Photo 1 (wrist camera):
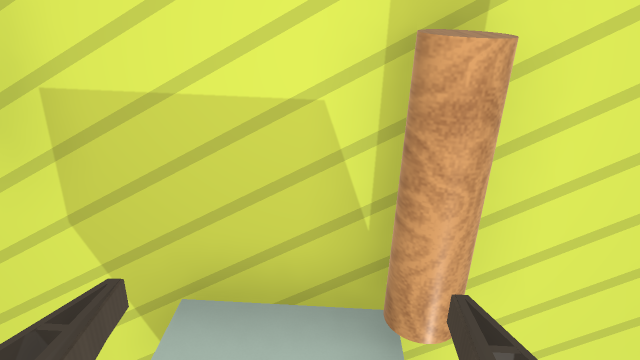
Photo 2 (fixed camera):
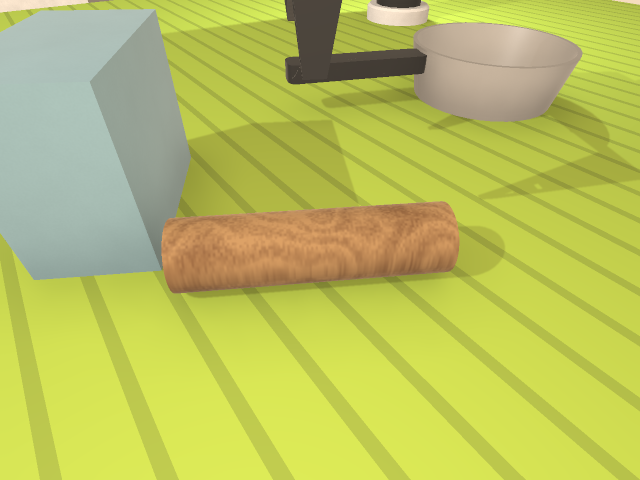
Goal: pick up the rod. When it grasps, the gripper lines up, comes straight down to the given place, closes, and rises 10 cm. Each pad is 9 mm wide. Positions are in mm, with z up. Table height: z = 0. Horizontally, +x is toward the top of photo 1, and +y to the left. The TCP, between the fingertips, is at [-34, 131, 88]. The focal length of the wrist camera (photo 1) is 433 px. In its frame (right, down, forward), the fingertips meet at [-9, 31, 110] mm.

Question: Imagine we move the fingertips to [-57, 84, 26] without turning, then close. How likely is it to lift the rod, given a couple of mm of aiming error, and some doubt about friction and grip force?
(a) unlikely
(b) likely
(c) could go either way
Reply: c
